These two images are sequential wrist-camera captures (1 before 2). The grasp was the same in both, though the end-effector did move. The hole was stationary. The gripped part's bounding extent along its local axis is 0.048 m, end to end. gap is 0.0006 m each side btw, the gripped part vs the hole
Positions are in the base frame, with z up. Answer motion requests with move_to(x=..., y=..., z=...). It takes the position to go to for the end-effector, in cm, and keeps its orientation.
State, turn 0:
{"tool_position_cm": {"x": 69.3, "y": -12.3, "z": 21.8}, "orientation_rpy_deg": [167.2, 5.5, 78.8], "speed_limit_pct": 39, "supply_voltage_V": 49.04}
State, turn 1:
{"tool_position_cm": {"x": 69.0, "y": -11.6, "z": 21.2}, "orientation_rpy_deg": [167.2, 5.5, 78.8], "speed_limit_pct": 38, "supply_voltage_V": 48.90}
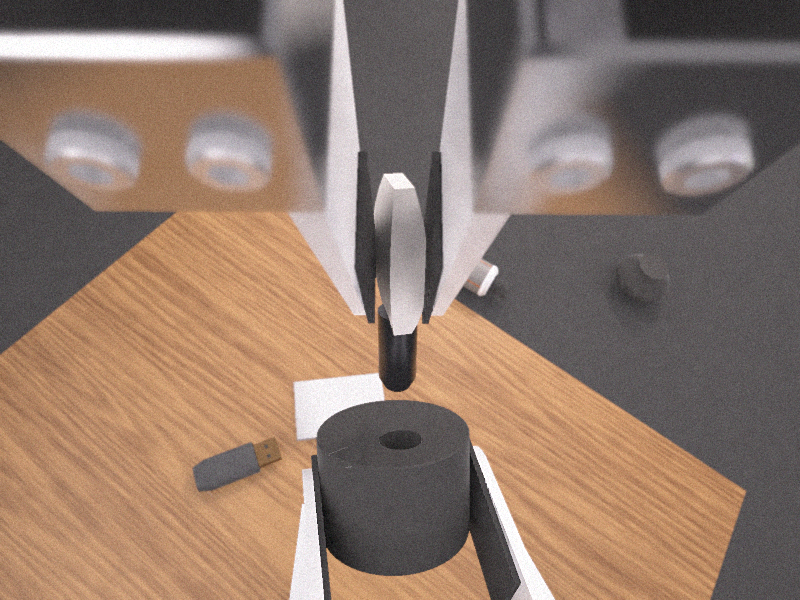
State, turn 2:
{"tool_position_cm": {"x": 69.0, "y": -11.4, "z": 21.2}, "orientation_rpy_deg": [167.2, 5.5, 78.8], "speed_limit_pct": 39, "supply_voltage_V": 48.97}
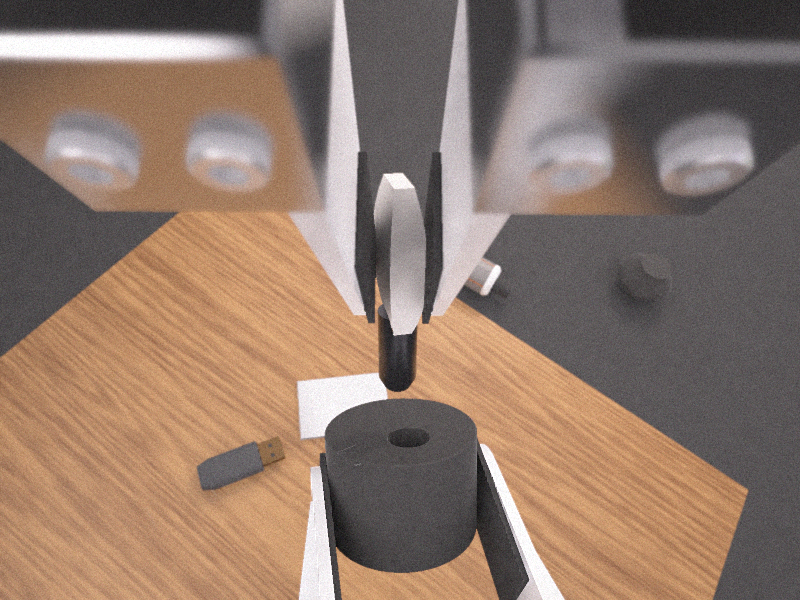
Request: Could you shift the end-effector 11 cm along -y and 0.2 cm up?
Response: move_to(x=69.0, y=-22.4, z=21.4)
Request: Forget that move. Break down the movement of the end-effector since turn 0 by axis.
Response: {"x": -0.3, "y": 0.9, "z": -0.6}
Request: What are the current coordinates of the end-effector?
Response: {"x": 69.0, "y": -11.4, "z": 21.2}
